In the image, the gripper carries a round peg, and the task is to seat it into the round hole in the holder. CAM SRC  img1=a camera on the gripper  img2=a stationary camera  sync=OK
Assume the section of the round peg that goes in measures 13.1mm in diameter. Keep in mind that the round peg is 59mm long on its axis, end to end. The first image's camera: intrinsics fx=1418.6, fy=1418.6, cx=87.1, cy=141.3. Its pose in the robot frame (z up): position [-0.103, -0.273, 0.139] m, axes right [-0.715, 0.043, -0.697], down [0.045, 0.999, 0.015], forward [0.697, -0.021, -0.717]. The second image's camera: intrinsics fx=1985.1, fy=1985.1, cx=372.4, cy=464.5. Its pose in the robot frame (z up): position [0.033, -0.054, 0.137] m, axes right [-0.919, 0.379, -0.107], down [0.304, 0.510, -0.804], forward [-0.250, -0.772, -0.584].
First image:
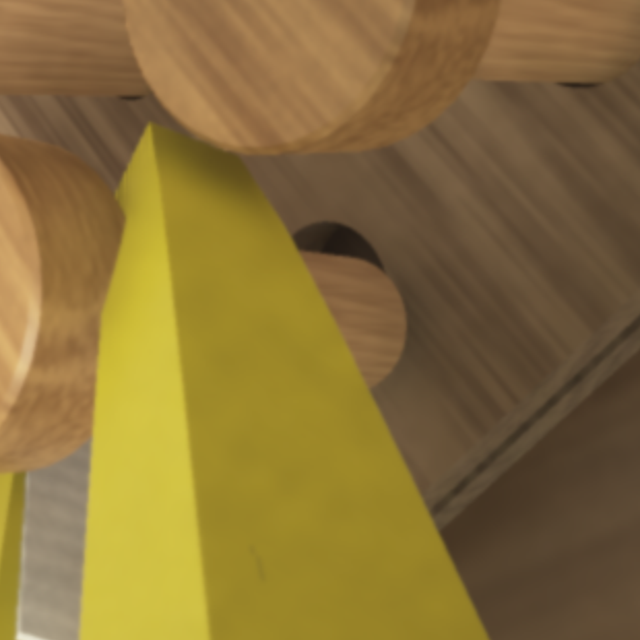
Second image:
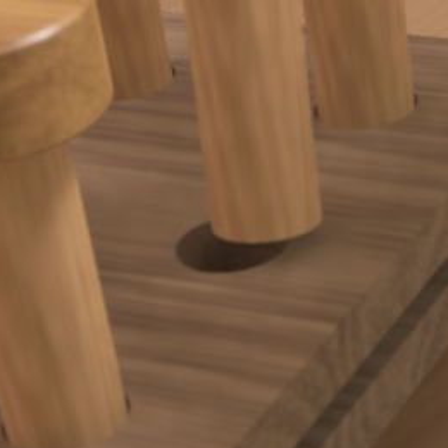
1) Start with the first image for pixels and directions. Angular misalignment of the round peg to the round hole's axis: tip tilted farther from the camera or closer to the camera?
Farther
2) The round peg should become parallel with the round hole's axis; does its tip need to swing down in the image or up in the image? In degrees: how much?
7.2° up
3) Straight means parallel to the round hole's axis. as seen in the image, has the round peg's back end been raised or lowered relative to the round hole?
it's been raised.
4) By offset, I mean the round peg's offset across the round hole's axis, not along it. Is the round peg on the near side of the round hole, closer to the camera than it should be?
Yes
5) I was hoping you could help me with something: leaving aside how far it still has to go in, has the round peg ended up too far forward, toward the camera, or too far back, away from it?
forward
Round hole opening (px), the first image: [328, 290]
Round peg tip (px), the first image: [345, 324]
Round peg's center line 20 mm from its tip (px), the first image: [230, 317]
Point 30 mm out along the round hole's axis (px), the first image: [128, 321]
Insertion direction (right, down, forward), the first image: [0.70, -0.02, 0.72]
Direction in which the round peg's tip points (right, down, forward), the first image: [0.64, 0.13, 0.76]
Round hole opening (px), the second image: [232, 243]
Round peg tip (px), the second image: [267, 222]
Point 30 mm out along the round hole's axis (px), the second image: [192, 10]
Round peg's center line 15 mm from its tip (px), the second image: [252, 100]
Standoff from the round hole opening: 3 mm
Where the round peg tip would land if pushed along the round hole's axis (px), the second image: [270, 245]
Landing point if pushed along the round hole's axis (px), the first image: [362, 321]
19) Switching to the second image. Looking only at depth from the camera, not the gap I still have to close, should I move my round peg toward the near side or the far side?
Toward the far side.
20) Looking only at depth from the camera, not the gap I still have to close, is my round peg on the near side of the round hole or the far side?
It's on the near side.
